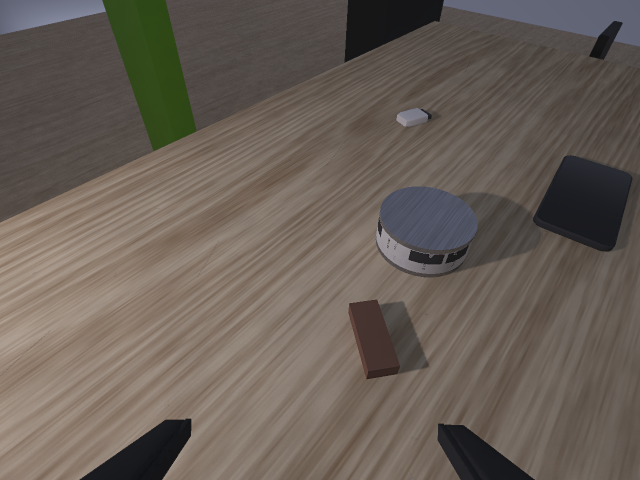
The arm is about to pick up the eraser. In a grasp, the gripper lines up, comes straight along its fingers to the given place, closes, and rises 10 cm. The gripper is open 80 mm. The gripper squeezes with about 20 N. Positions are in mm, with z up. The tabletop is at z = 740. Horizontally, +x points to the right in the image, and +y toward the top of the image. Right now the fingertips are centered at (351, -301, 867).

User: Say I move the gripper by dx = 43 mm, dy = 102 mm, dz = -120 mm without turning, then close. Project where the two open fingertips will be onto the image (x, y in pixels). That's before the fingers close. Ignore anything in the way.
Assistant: (319, 339) and (427, 342)

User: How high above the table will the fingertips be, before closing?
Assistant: 7 mm

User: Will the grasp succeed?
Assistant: Yes

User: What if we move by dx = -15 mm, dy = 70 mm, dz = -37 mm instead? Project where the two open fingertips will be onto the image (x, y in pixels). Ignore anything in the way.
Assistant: (210, 310) and (363, 313)

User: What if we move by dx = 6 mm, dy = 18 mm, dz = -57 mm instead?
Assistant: (241, 430) and (414, 434)

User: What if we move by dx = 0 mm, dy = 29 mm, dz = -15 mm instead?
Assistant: (217, 363) and (413, 367)

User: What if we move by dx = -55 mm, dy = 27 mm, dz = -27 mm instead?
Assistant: (93, 381) and (280, 384)

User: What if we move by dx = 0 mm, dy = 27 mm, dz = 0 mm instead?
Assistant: (208, 351) and (421, 355)

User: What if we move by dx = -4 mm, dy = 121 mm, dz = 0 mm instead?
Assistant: (237, 194) and (382, 197)
